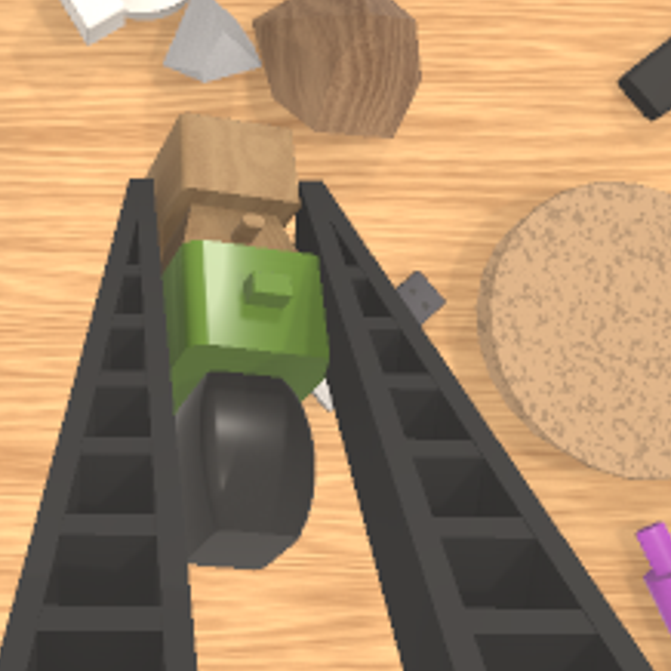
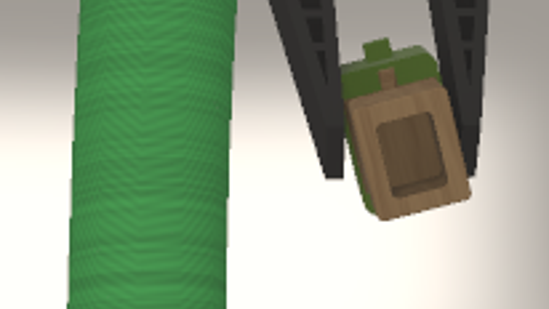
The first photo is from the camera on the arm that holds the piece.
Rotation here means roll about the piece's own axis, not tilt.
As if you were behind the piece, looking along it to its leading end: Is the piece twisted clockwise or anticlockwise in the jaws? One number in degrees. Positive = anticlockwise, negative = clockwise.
-14

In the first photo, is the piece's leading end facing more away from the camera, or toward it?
away
